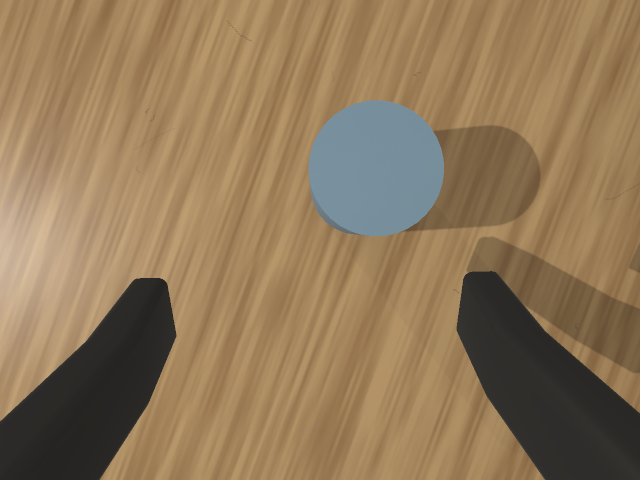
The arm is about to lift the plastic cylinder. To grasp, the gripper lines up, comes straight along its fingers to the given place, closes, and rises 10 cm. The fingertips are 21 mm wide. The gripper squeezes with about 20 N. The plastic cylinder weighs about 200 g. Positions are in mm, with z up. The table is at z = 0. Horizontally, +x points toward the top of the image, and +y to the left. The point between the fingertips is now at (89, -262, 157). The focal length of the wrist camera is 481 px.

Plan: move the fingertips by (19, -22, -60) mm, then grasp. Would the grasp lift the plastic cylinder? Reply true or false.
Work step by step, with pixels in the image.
Open fingertips: (270, 238) and (468, 234)
Their height above the table: 97 mm
Way in: clear.
Between the pads: nothing. They close 9 mm short of it.
Answer: false

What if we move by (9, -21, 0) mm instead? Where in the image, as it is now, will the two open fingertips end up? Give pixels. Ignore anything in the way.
(250, 276) and (538, 271)
